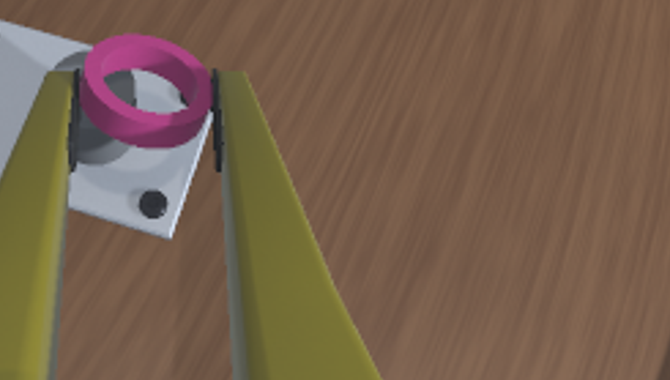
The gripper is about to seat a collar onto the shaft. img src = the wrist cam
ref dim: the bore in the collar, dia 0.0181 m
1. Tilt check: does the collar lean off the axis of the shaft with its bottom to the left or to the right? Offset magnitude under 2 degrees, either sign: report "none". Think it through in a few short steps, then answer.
Bottom at (142, 102)
10 mm back along its center line: (155, 62)
If it were straight, that would be at (141, 74)
The difference has a component of 15.5 px to the right
At about 5.67 px/mm, that's 15.5 / 5.67 = 2.7 mm
Its back end leans asin(2.7 / 10) = 16° that way, so its bottom points to the left
Answer: Left
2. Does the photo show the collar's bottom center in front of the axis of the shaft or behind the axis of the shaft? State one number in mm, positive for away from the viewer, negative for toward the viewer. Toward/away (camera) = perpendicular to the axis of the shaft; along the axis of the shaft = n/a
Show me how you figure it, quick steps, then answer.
Bottom at (142, 102), shaft at (90, 88)
Gap along the axis ≈ 6.6 mm
Pushed straight on, it lands at (142, 118)
Its miss has a component of 34.7 px toward the viewer
Scale that way ≈ 4.54 px/mm
Offset = 34.7 / 4.54 = 7.6 mm
Answer: -7.6
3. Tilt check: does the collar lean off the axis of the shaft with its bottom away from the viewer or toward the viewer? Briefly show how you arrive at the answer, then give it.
Bottom at (142, 102)
10 mm back along its center line: (155, 62)
If it were straight, that would be at (141, 74)
The difference has a component of 14.1 px away from the viewer
At about 4.87 px/mm, that's 14.1 / 4.87 = 2.9 mm
Its back end leans asin(2.9 / 10) = 17° that way, so its bottom points toward the viewer
Answer: Toward
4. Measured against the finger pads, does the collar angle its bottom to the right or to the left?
Left
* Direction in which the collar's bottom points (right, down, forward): [-0.25, 0.72, 0.65]
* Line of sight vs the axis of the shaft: 30 degrees
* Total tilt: 24 degrees
